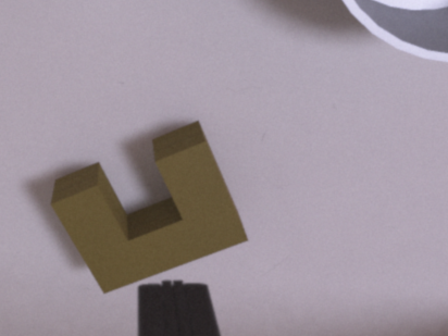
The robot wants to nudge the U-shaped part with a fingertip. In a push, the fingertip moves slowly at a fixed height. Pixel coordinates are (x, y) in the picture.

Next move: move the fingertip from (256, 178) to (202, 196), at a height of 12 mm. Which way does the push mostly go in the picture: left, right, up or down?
left

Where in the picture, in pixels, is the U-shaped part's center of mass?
(152, 214)

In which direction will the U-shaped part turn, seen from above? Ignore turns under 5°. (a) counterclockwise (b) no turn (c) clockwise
b
